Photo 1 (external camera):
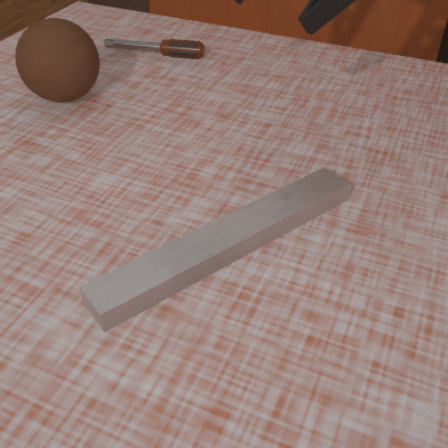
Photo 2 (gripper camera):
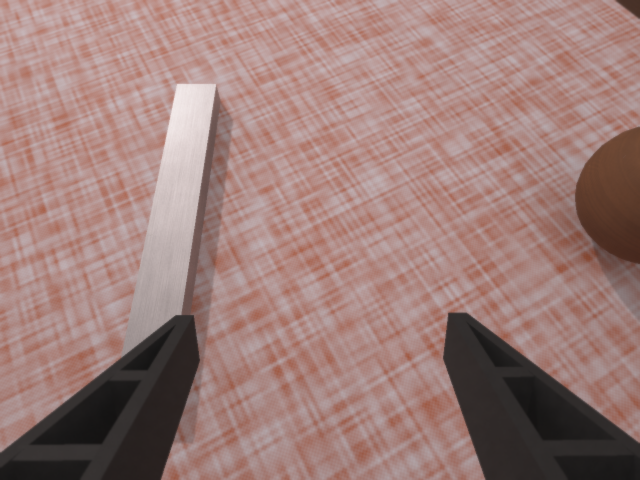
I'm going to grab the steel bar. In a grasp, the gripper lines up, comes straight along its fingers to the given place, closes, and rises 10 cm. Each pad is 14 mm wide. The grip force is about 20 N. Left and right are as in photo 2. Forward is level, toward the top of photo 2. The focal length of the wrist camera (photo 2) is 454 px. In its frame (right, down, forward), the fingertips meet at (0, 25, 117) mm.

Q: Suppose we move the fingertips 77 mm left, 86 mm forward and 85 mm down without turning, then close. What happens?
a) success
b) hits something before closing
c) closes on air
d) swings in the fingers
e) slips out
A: a

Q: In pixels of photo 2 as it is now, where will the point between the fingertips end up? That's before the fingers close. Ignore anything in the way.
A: (170, 215)

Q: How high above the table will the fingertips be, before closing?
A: 15 mm

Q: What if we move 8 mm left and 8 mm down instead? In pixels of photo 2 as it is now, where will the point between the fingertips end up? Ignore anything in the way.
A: (291, 344)

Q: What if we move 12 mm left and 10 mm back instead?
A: (274, 375)

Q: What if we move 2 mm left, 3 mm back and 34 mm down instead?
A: (315, 375)

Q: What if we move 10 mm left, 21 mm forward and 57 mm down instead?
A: (295, 321)
